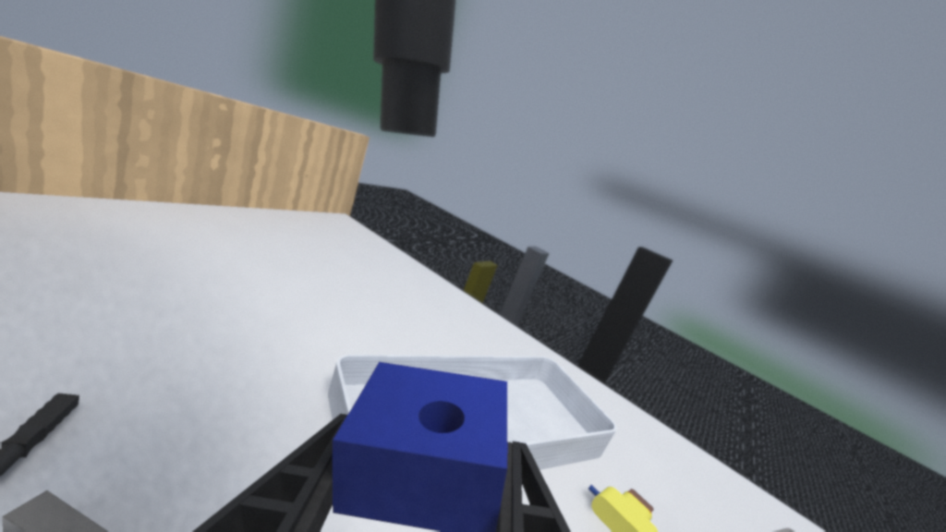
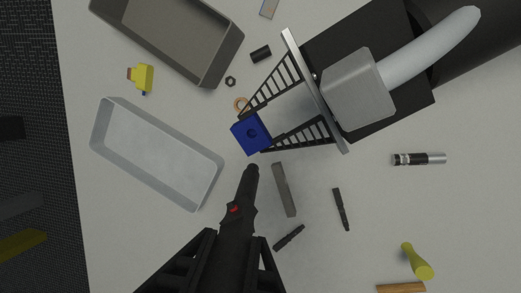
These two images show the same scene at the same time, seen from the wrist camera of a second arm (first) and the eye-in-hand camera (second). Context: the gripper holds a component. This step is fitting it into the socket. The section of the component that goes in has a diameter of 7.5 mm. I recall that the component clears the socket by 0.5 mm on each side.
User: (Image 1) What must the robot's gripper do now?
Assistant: Shift the component 9 mm right and 1 mm away from the camera. Then slide it straight in.
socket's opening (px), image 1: (441, 416)
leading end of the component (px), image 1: (408, 134)
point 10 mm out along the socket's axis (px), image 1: (446, 368)
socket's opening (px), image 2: (251, 133)
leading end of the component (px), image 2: (252, 168)
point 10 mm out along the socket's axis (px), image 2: (250, 137)
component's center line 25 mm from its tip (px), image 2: (246, 192)
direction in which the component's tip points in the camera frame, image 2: [0.09, -0.38, 0.92]
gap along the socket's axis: 47 mm
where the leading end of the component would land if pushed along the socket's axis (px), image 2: (260, 140)
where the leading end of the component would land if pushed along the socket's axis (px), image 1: (391, 420)
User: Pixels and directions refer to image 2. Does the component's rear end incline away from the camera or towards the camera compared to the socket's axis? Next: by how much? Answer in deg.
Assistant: 0 degrees
